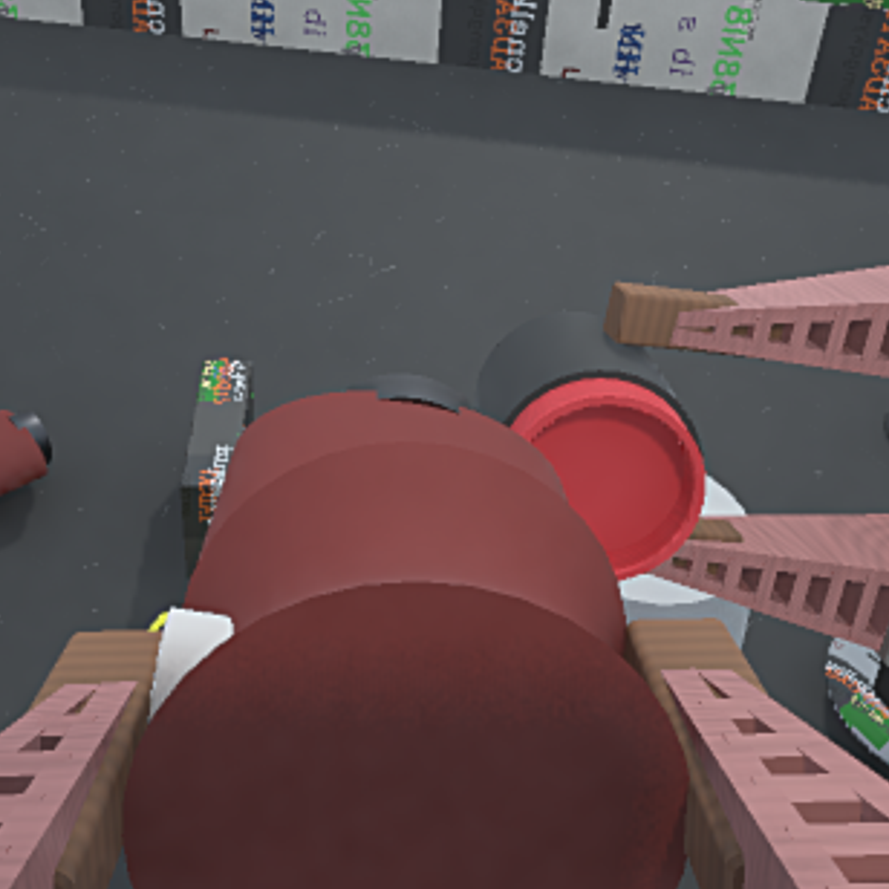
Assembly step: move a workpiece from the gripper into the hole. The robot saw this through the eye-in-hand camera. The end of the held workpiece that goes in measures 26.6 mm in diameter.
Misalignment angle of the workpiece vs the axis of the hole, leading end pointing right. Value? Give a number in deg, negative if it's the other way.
-1
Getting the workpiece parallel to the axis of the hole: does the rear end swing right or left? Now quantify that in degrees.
1 degree left
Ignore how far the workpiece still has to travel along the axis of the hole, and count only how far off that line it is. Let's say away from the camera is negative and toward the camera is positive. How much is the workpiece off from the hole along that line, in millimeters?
+26.0 mm
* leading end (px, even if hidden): (398, 462)
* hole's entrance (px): (603, 492)
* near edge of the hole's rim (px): (586, 409)
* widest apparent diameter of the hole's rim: 183 px
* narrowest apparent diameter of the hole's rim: 163 px
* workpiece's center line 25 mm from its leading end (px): (401, 551)
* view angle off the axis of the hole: 27 degrees
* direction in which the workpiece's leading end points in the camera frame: [-0.04, -0.30, 0.95]
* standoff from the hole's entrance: 29.4 mm
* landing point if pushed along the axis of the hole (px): (398, 387)
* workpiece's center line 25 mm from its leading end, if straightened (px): (399, 552)
